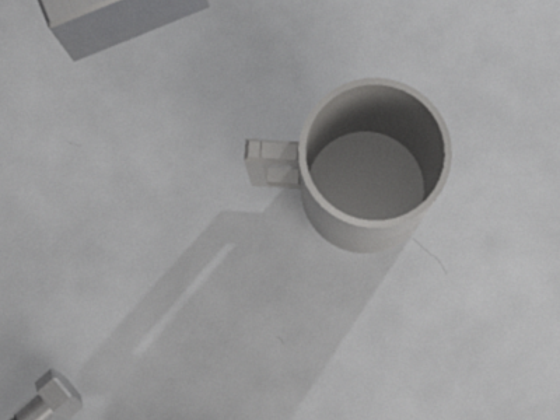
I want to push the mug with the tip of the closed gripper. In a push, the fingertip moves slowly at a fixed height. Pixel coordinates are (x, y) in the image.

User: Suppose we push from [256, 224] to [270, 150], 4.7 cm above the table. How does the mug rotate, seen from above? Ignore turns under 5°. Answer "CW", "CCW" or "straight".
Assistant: CW
